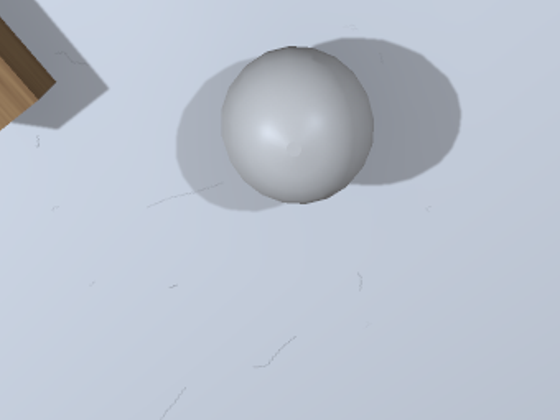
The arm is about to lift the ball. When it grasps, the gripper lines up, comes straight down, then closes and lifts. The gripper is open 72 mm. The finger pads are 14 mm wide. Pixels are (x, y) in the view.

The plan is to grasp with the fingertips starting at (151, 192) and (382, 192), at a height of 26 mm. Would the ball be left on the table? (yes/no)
yes
